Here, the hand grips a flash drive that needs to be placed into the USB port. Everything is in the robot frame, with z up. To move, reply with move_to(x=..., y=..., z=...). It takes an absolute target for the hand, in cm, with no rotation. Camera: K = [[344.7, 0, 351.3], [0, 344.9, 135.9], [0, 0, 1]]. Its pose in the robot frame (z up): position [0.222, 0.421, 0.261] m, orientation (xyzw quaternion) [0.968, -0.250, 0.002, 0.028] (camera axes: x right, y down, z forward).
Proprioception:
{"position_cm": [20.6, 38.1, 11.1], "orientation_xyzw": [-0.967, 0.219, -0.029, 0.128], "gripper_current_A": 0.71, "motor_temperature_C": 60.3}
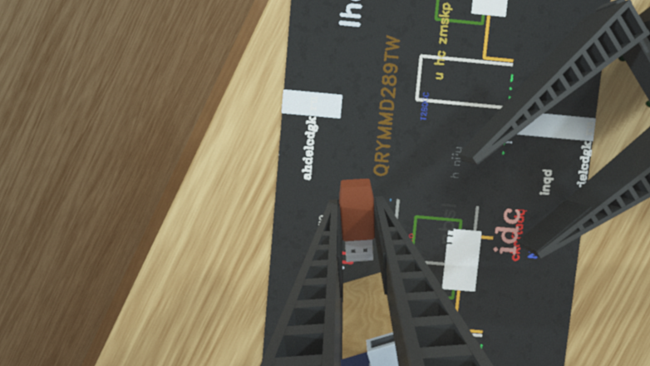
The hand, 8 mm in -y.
move_to(x=20.6, y=37.3, z=11.1)

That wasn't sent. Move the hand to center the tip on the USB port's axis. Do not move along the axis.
move_to(x=20.6, y=38.1, z=11.1)
